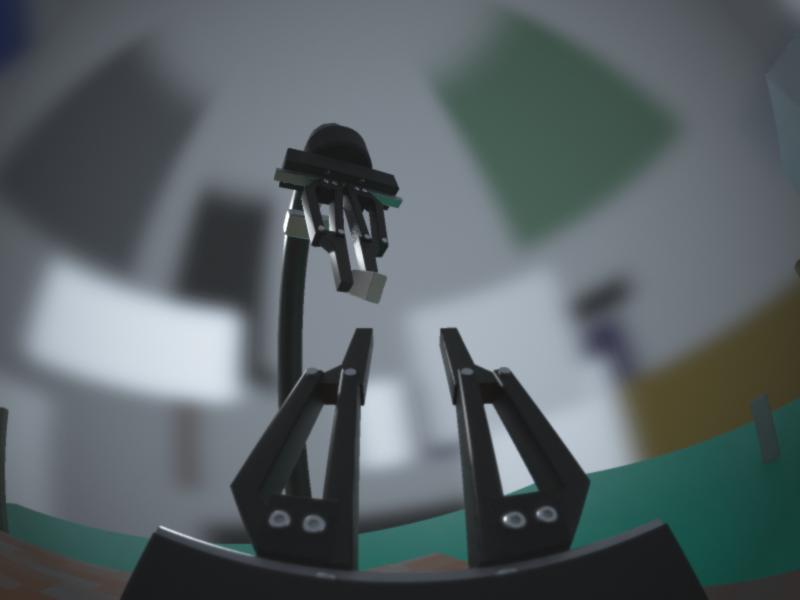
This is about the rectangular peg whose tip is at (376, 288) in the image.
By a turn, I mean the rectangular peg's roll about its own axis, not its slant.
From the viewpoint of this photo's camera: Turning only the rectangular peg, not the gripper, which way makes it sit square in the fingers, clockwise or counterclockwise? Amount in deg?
Counterclockwise, 10.0 deg
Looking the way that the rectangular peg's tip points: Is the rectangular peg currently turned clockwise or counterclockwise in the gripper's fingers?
Counterclockwise
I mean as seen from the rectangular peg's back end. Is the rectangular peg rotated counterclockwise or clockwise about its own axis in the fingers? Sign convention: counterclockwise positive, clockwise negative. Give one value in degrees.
10.0
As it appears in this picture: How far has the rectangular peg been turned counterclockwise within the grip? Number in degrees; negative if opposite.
-10.0
